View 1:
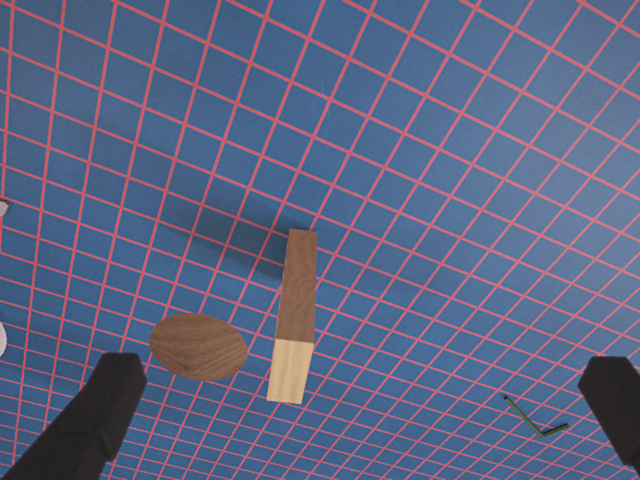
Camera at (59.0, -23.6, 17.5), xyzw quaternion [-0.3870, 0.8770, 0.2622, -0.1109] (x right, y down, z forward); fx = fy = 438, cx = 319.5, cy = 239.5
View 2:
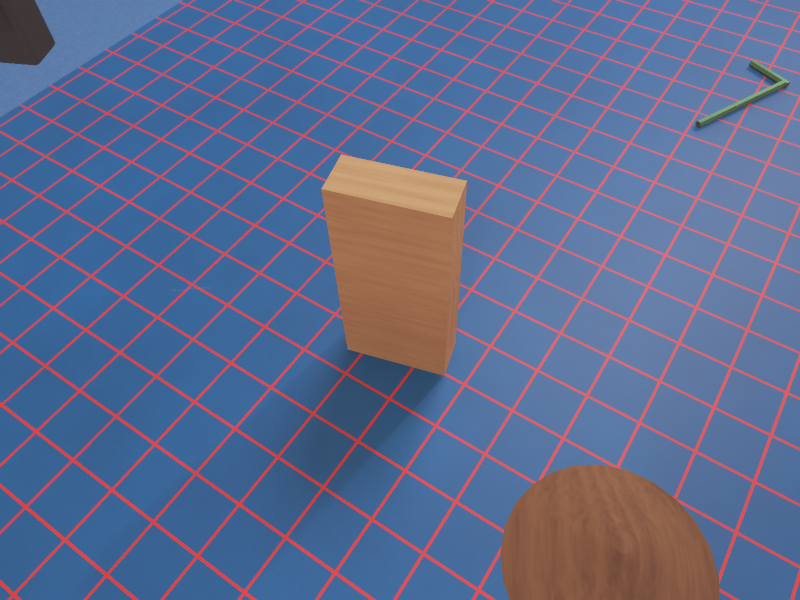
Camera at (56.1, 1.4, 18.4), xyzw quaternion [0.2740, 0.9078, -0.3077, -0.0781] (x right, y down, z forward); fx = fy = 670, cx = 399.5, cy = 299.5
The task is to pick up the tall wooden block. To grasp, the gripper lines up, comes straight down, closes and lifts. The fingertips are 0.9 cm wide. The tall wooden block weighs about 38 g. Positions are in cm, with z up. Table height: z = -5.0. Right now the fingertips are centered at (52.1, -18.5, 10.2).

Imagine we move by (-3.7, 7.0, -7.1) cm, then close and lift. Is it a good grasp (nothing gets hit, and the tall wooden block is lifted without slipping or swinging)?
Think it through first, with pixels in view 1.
Open fingertips: (175, 355) and (401, 357)
Their height above the table: 8.0 cm
Way in: clear.
The fingers overlap it by 1.1 cm from their tips.
Width at the pads: 1.7 cm
Once gripped, the pads press on it head-on.
Weight: about 38 g
Center of mass: (294, 306), 0.1 cm horizontally from the middle of where it's gripped
The pads can hold that.
Answer: Yes
